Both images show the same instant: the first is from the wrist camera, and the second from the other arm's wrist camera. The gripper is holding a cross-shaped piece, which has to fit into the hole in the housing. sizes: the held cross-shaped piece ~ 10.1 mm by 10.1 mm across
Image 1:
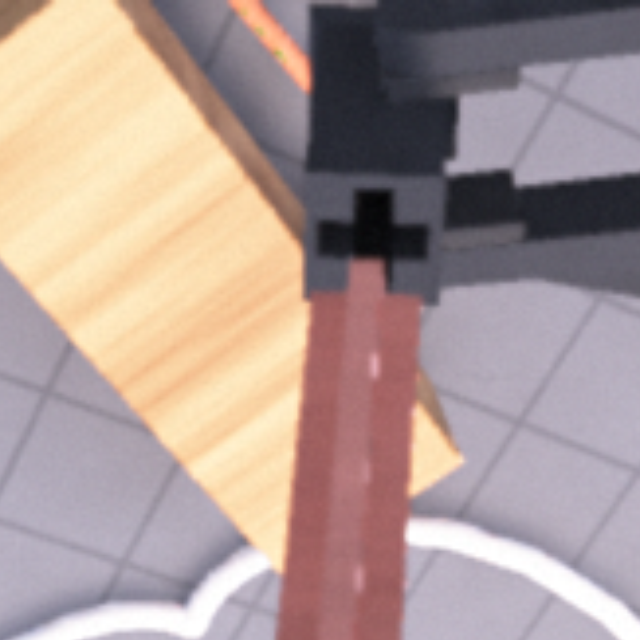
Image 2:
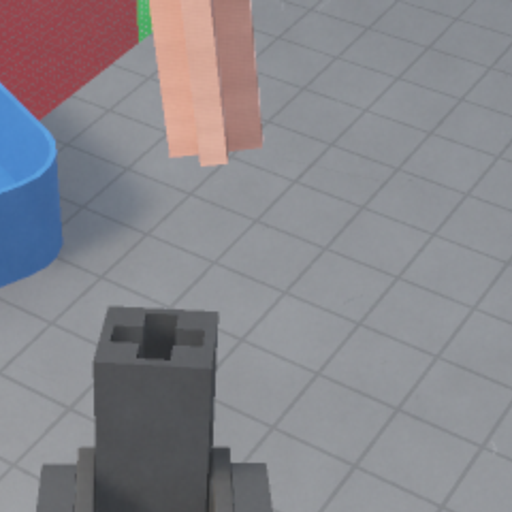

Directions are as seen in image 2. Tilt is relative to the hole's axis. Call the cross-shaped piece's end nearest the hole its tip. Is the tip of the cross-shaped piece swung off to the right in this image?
Yes.
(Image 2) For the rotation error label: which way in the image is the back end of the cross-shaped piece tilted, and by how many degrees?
Left, 8°
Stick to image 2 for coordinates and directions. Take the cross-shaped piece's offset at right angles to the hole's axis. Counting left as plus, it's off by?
-6.3 mm
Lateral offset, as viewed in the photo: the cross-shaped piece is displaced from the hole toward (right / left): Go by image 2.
Right
